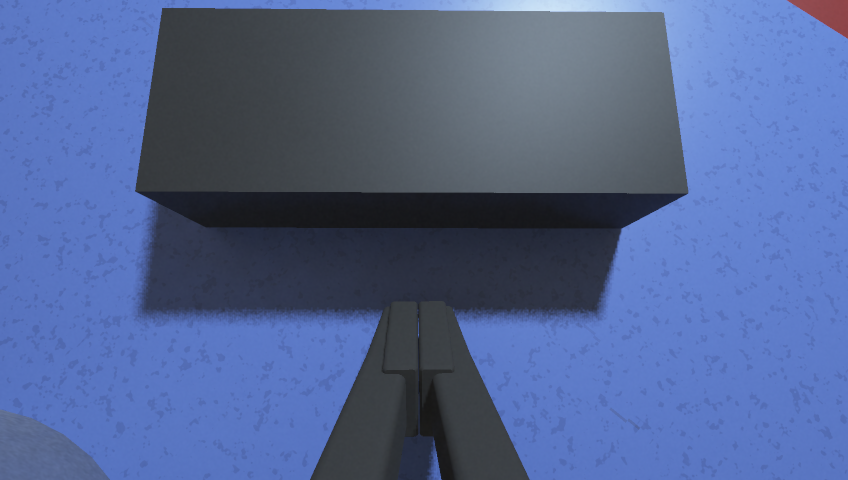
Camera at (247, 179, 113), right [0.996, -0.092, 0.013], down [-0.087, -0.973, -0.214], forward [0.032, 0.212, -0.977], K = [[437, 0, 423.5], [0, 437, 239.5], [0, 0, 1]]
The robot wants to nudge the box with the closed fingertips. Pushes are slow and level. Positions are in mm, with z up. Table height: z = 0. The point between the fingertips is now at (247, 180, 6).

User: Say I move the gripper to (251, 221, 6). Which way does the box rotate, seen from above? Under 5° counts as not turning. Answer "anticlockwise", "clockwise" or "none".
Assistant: none

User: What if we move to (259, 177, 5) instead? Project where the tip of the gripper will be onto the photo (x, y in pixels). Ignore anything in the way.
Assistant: (468, 339)

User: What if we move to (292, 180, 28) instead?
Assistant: (649, 306)
